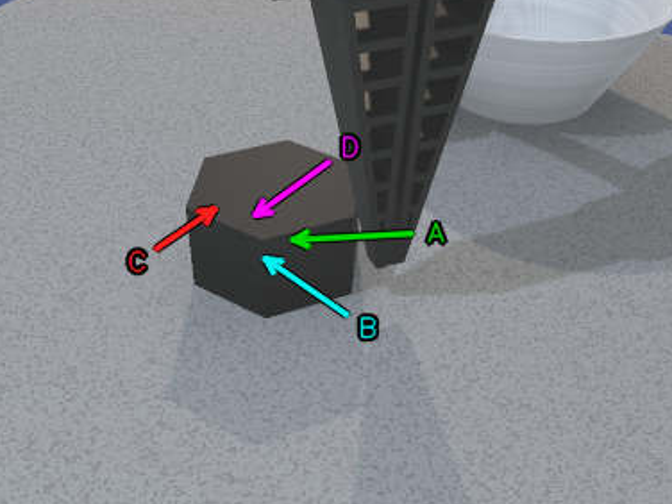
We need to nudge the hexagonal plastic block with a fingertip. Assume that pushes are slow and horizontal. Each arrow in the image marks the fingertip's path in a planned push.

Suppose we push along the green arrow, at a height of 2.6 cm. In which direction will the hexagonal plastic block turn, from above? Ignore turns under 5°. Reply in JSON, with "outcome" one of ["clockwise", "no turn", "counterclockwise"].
{"outcome": "clockwise"}

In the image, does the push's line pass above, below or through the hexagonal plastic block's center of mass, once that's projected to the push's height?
Below it

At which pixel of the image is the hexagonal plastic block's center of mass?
[277, 225]

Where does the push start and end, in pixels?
From [411, 233] to [293, 239]
